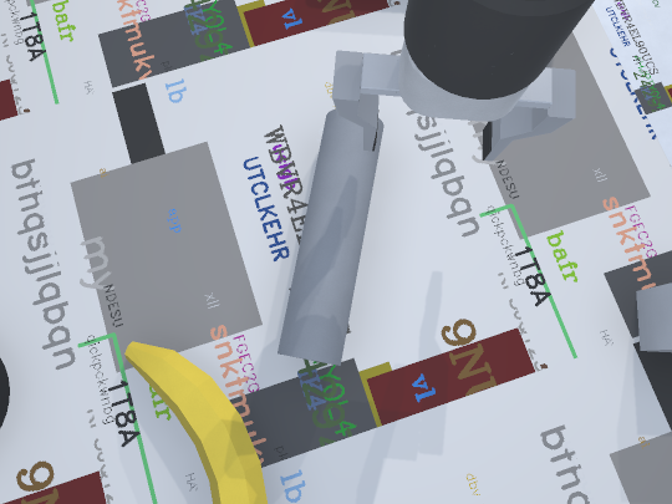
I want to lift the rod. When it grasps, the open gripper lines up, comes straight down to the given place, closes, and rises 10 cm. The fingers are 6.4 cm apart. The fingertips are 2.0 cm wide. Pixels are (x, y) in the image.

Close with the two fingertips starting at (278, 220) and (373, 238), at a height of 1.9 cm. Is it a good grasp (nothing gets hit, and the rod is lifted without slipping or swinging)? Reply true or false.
true
